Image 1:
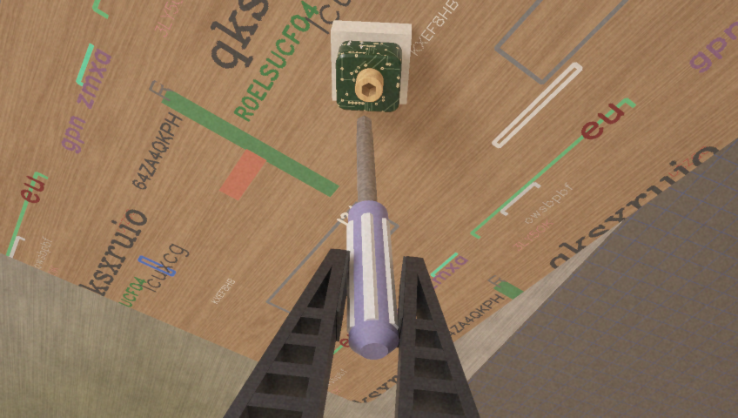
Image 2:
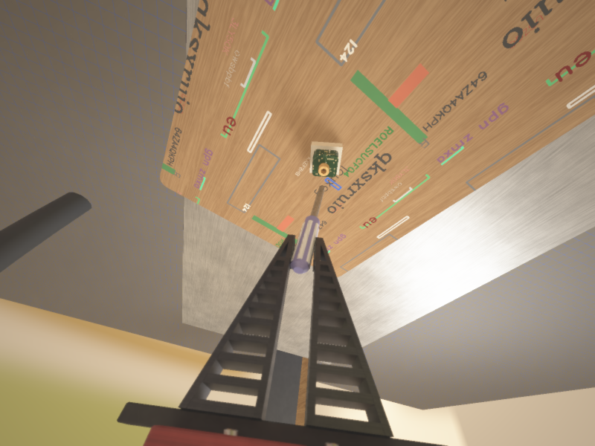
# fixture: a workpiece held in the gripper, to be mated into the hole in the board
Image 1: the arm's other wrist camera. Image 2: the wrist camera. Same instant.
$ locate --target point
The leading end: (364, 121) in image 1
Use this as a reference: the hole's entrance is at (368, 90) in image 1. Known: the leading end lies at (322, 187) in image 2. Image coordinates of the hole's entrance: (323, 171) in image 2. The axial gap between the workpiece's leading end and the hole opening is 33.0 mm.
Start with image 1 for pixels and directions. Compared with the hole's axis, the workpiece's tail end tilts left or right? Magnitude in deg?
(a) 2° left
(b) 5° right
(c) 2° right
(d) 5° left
b
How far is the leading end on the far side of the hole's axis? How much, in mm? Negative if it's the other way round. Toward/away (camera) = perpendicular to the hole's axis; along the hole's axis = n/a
-3
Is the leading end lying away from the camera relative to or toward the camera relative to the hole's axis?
Toward
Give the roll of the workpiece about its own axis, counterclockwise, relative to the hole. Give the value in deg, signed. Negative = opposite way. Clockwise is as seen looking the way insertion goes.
-2
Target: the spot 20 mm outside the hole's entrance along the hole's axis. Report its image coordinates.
(365, 112)
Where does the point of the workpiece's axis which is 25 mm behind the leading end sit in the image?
(365, 156)
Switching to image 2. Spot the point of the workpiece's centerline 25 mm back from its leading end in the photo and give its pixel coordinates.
(318, 200)
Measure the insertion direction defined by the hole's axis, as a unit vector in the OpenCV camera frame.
[0.12, -0.64, 0.76]
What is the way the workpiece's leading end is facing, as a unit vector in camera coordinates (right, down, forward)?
[0.21, -0.62, 0.75]
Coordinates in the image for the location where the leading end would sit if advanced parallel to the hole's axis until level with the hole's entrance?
(323, 173)
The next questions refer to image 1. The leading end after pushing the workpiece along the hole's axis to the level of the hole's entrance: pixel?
(368, 84)
